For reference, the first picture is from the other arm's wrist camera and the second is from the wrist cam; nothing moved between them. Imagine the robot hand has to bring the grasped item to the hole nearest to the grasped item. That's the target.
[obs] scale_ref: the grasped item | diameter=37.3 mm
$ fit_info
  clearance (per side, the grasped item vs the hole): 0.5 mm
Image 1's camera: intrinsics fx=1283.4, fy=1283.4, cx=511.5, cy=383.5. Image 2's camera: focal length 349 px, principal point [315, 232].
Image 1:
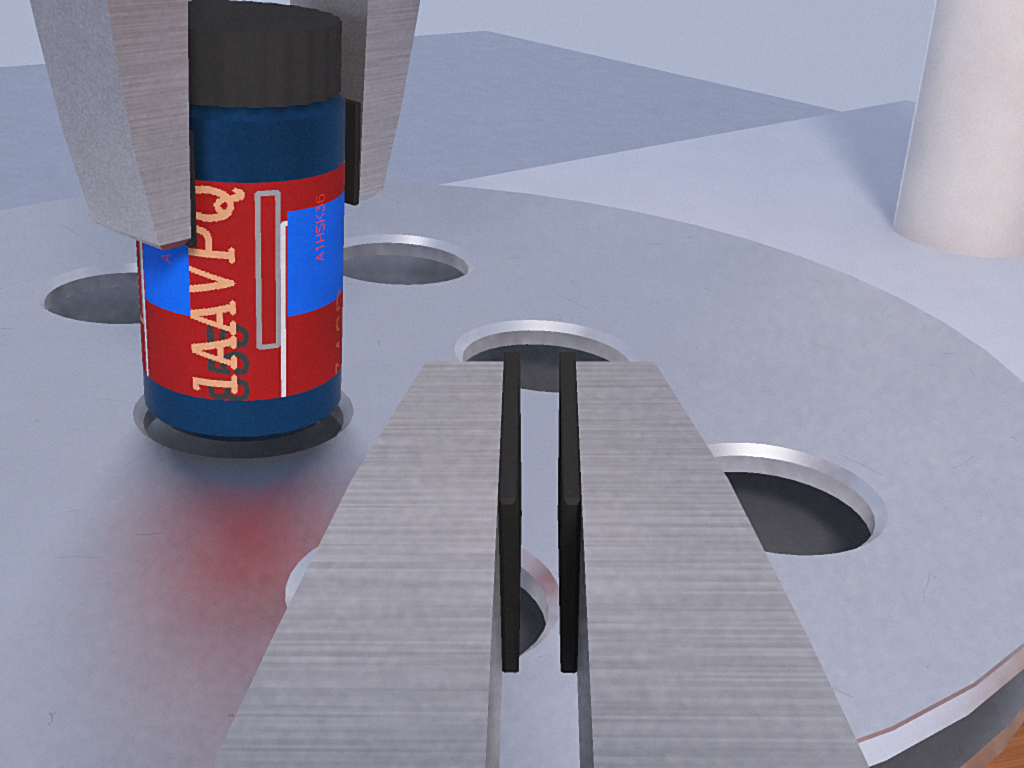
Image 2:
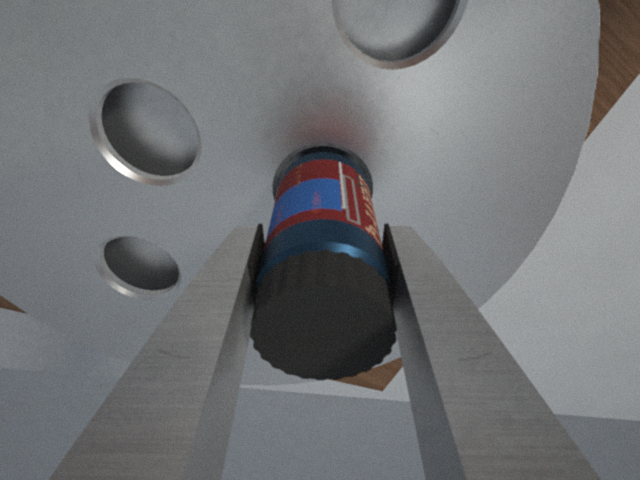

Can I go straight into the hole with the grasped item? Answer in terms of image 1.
Yes. It's lined up and straight, so slide it straight in.
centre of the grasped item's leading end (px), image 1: [244, 403]
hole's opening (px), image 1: [245, 409]
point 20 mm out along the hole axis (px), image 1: [243, 313]
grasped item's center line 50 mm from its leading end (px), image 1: [239, 149]
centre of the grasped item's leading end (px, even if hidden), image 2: [323, 193]
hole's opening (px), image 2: [322, 191]
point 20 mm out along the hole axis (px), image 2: [322, 217]
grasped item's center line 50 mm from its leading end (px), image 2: [323, 273]
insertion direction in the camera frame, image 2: [0.02, -0.57, 0.82]
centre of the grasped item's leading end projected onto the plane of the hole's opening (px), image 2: [323, 191]
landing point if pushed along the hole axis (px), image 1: [244, 409]
